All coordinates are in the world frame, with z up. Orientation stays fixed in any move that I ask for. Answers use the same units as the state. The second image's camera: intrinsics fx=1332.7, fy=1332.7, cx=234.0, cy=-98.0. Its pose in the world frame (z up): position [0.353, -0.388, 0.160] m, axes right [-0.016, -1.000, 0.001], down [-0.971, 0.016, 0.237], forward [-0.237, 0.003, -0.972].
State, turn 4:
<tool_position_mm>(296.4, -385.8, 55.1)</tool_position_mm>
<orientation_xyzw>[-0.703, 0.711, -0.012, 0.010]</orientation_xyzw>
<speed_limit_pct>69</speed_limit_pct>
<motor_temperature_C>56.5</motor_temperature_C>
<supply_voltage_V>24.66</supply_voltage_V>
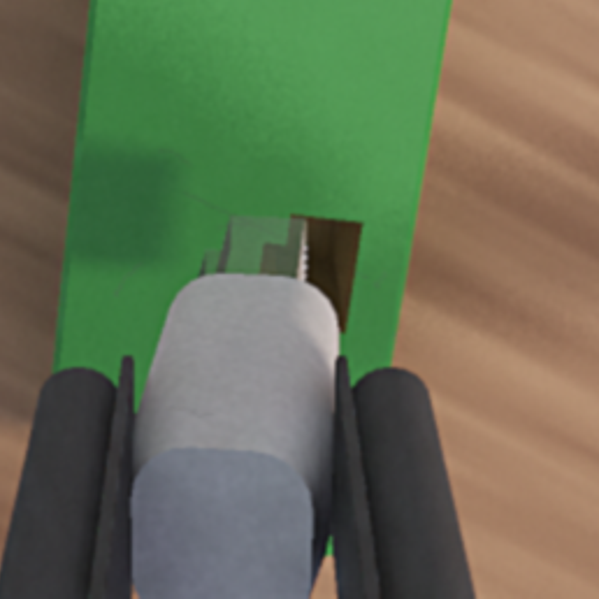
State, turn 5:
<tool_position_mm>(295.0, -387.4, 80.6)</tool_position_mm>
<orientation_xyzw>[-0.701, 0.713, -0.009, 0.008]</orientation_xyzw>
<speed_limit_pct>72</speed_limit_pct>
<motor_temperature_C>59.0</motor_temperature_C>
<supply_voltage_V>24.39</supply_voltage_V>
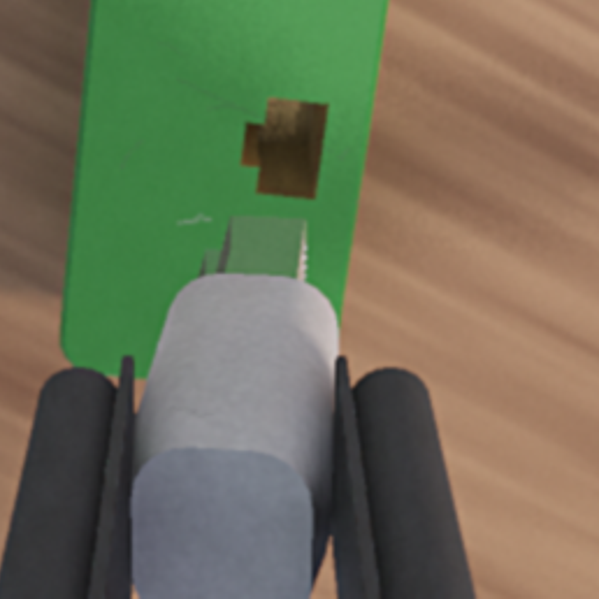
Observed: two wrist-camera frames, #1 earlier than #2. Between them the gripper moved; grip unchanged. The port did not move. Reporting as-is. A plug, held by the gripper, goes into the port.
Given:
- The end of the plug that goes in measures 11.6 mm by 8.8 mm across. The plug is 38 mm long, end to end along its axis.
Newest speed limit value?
72%
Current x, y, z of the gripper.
(295.0, -387.4, 80.6)
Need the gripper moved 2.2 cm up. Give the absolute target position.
(295.0, -387.4, 102.6)
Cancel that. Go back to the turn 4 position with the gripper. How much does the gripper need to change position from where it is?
(1.4, 1.6, -25.5)
